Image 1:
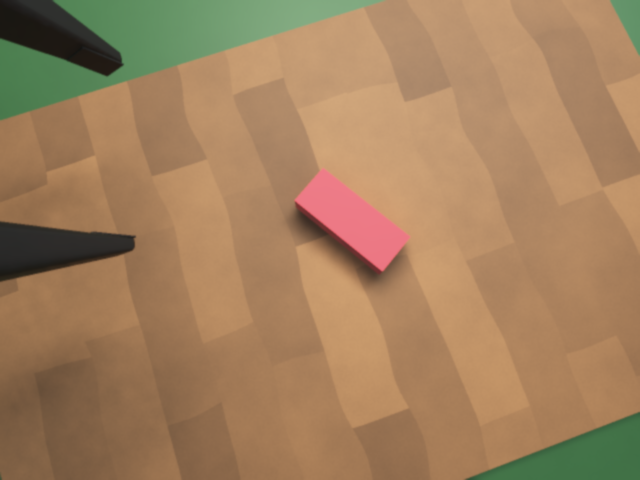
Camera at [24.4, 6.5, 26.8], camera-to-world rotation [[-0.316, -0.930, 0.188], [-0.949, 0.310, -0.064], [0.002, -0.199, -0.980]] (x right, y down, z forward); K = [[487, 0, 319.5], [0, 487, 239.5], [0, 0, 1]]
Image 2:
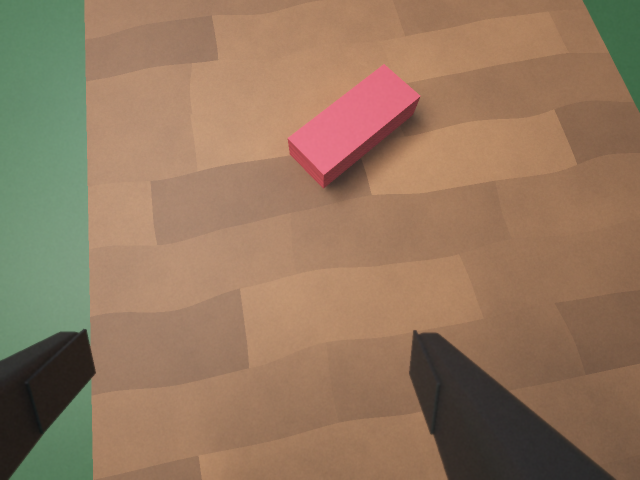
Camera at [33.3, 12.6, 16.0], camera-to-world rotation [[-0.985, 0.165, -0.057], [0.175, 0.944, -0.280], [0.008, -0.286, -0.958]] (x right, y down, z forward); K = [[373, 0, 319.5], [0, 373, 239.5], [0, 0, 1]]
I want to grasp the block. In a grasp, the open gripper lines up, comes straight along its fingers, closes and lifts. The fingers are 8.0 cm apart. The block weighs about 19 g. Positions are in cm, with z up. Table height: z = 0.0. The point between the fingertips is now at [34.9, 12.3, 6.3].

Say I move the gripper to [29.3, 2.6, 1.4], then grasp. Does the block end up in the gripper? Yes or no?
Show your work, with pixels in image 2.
Open fingertips: [278, 109] and [453, 110]
Their height above the table: 1.4 cm
Way in: clear.
The fingers overlap it by 0.5 cm from their tips.
They meet a corner or a slope.
That's too steep for friction to hold.
Answer: No
